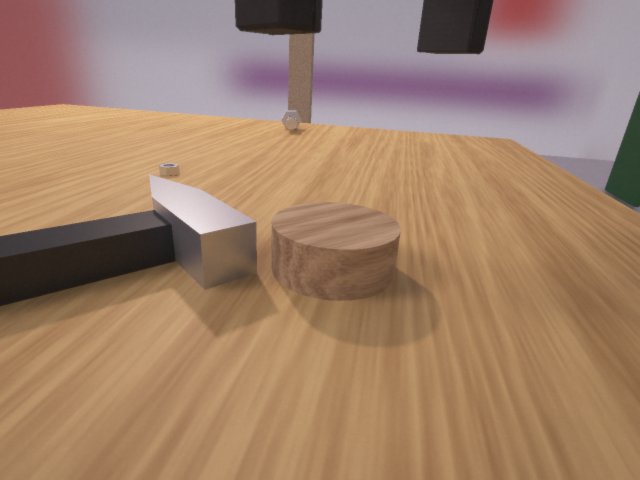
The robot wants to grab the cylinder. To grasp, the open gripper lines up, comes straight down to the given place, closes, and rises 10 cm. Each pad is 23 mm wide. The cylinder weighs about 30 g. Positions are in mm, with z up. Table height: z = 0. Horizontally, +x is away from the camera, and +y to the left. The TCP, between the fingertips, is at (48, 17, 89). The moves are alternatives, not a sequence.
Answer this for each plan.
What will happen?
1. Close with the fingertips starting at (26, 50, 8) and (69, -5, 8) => It's held firmly, and lifts cleanly.
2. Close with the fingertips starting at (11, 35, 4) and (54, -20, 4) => It slips out as the fingers close.
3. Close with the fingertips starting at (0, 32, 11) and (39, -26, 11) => The fingers miss it, and close on air.
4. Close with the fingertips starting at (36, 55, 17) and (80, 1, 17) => A finger hits the hammer on the way in.
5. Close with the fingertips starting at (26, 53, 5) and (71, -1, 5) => It's held firmly, and lifts cleanly.
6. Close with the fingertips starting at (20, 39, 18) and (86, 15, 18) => It's held firmly, and lifts cleanly.
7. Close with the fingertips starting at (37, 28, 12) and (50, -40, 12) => A finger hits the cylinder on the way in.
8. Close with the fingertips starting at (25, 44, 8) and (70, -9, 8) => It's held firmly, and lifts cleanly.
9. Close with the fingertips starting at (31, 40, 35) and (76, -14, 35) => The fingers miss it, and close on air.
